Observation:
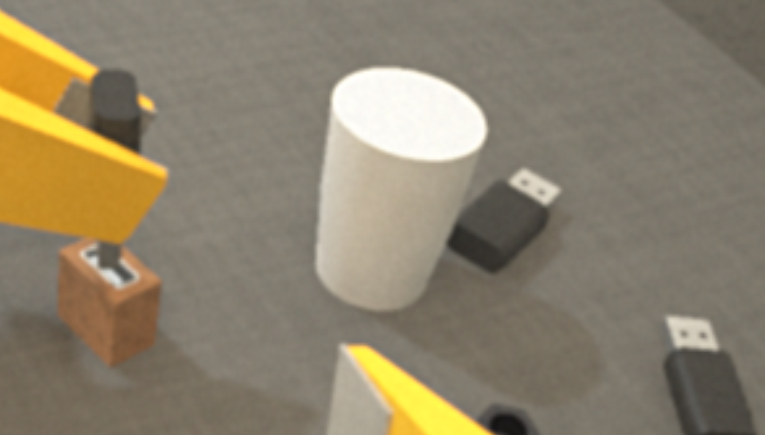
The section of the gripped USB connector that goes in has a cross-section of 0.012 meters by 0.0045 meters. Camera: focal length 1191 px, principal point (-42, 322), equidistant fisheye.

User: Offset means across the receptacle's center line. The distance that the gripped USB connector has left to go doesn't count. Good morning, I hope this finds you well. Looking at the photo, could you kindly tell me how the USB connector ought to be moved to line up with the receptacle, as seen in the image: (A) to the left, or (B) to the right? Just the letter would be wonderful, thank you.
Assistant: B

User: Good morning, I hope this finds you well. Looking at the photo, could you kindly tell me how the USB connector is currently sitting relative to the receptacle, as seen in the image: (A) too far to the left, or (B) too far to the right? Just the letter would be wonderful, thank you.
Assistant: A

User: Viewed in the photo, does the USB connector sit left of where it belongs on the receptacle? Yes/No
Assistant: Yes

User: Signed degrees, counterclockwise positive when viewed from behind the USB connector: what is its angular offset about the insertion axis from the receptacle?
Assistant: -33

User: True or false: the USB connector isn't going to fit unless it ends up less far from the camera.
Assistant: False

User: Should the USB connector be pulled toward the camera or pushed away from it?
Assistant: pushed

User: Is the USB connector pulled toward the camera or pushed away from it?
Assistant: pulled
